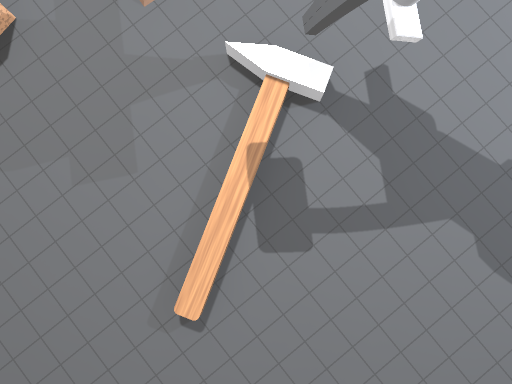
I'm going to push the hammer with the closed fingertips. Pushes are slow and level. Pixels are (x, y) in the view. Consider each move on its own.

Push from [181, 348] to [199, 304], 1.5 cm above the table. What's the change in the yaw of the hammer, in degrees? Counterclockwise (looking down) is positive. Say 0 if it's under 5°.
0

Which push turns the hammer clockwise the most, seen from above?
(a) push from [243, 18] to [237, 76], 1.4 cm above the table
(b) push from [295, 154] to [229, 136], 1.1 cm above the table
(b)

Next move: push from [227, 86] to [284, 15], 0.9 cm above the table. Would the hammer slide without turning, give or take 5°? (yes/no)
no
